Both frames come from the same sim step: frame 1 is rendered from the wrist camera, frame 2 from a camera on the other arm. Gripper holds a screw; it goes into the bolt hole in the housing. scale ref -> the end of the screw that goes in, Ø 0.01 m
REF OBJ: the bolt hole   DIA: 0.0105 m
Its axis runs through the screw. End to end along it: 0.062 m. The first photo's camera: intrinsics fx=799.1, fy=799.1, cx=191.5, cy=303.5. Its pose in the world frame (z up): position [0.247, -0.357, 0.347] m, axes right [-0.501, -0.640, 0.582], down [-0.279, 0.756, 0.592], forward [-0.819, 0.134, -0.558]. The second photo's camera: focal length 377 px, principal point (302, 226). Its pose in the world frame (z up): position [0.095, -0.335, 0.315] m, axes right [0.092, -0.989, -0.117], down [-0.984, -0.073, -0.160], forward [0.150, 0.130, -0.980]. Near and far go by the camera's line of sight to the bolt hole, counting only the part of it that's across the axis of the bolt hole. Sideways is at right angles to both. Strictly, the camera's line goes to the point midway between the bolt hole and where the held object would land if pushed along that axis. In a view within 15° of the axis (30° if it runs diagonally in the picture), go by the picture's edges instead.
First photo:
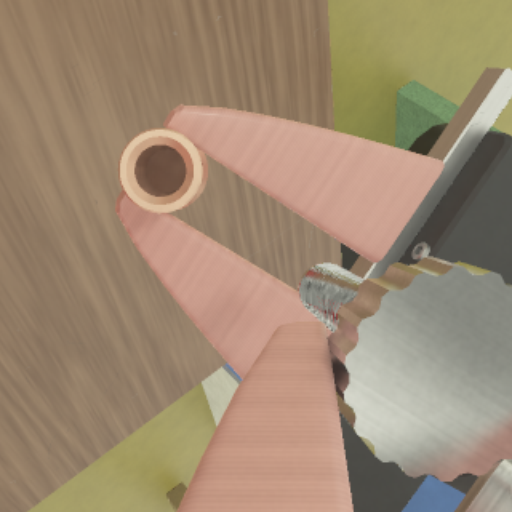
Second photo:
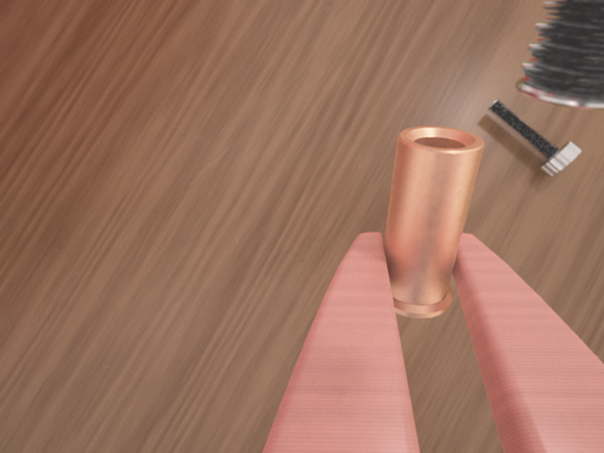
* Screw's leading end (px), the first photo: (323, 288)
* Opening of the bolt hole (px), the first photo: (160, 170)
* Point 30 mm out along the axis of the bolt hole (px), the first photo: (150, 171)
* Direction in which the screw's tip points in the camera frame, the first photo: [-0.06, -0.17, 0.98]
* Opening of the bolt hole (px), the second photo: (440, 137)
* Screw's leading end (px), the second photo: (567, 95)
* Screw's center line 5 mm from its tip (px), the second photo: (591, 39)
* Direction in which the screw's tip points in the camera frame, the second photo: [-0.03, 0.82, 0.57]
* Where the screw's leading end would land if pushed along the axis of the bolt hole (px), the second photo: (519, 234)
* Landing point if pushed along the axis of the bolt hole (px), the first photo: (311, 277)

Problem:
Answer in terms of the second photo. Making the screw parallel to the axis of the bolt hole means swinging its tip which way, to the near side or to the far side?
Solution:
Near side

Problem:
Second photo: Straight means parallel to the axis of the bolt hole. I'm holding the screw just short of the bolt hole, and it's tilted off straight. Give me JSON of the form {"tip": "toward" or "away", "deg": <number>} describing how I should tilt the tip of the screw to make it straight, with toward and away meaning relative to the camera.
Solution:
{"tip": "toward", "deg": 3}

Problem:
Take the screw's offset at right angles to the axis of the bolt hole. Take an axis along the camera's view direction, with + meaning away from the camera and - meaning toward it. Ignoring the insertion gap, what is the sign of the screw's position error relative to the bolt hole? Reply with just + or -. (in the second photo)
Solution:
-

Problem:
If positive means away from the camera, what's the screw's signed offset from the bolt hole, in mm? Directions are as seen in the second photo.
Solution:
-34.9 mm

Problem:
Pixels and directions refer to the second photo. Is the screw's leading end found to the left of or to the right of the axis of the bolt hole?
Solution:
Right

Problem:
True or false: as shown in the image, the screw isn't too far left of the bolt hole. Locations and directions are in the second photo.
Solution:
True

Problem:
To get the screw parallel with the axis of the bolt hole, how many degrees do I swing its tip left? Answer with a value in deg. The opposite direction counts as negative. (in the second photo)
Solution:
-3

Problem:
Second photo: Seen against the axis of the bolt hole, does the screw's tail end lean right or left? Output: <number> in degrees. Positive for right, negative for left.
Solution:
3

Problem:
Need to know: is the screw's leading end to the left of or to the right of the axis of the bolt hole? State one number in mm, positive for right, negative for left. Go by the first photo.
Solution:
30.9

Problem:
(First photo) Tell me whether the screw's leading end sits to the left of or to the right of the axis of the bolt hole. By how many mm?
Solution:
Right, 30.9 mm
